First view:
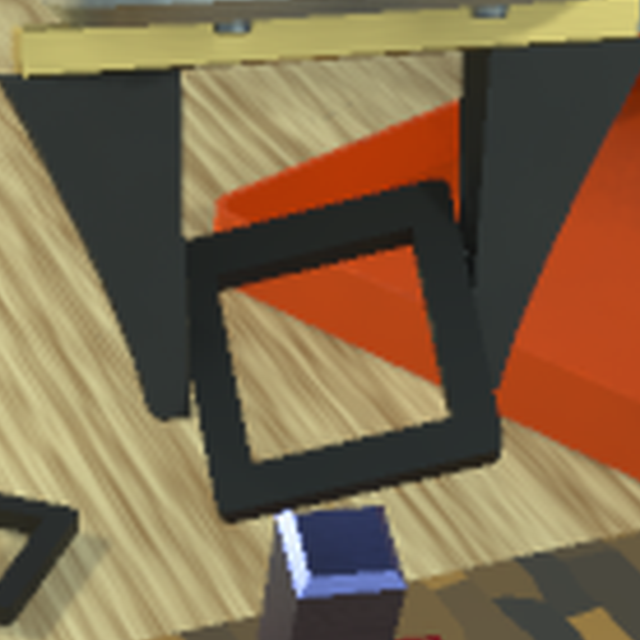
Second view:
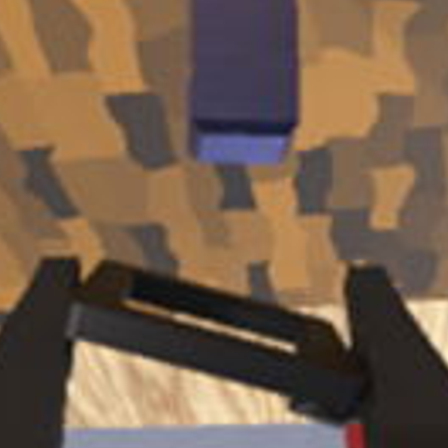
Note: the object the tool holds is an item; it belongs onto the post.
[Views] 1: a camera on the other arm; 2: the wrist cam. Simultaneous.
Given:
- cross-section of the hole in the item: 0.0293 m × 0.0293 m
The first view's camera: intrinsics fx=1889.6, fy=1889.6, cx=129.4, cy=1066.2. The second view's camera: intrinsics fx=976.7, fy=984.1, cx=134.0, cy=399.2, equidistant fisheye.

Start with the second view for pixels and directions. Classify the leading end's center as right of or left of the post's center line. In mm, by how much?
left, 3 mm

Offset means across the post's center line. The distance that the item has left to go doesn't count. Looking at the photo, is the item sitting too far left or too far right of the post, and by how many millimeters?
Too far left, 3 mm

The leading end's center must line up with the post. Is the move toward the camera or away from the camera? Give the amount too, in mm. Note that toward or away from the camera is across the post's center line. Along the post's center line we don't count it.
away, 9 mm

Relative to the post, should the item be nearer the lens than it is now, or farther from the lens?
Farther

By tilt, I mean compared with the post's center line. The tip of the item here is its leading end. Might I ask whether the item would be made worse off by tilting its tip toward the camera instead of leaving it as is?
Yes

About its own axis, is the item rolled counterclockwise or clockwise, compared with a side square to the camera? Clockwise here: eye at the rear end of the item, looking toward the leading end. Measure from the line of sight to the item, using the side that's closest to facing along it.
clockwise

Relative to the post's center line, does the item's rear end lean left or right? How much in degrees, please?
left, 15°

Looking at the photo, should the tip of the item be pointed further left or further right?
It should be pointed further left.
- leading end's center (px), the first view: (333, 360)
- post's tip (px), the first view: (343, 541)
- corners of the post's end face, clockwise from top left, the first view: (292, 513), (375, 505), (394, 570), (309, 578)
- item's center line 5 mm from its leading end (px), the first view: (332, 345)
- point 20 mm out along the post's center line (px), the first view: (362, 447)
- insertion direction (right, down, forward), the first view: [-0.04, 0.47, 0.88]
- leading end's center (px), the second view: (219, 310)
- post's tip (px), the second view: (241, 150)
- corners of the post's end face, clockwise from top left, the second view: (202, 134), (287, 137), (276, 164), (198, 161)
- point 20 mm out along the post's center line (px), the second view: (240, 265)
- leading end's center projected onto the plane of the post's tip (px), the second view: (221, 131)
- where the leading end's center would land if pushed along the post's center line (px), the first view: (308, 504)

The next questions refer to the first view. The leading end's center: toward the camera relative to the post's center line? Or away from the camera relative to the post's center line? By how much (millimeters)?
away, 7 mm

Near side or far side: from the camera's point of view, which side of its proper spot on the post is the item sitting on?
Far side

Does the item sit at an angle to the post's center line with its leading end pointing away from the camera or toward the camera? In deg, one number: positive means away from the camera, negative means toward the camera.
+25

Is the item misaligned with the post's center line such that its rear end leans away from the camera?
no
